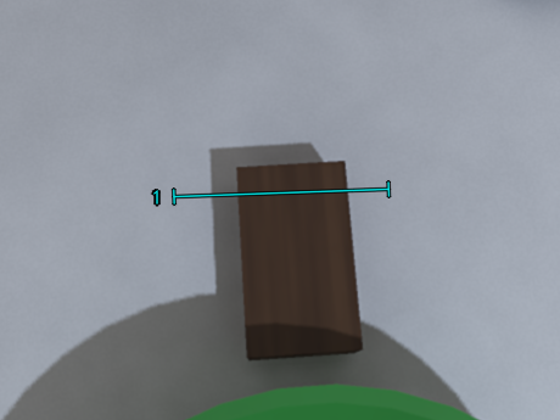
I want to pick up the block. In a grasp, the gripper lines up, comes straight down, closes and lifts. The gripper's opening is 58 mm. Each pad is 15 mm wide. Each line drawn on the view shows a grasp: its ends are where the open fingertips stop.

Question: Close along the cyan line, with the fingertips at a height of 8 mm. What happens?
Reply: It's held firmly, and lifts cleanly.
